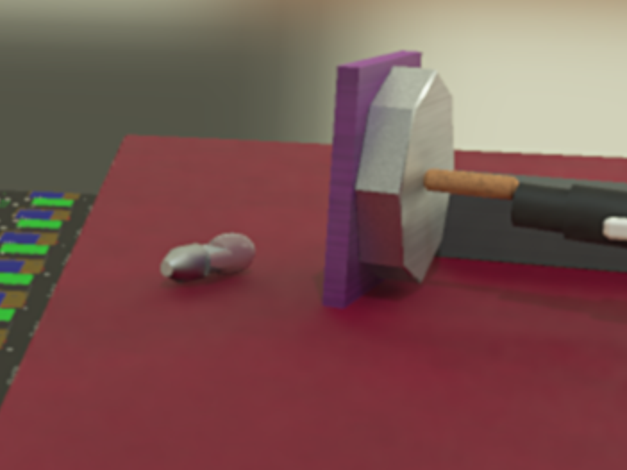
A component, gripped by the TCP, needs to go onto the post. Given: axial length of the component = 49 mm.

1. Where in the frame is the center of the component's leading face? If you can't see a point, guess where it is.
x=516, y=204
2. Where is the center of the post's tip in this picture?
x=517, y=189
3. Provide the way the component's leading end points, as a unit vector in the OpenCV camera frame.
[-0.90, -0.15, 0.42]
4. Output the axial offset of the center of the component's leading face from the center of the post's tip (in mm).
0.5
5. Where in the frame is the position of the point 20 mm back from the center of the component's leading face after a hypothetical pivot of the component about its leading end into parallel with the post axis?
x=570, y=210
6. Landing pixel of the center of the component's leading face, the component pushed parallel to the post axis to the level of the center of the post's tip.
x=515, y=204
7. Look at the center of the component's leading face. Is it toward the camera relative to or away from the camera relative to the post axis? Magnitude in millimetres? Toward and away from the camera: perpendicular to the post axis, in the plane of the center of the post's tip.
Unclear from this view: probably between 3.0 mm toward and 13.0 mm away. A closer look or another angle would help.
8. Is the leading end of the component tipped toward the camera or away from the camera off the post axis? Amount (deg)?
1° away
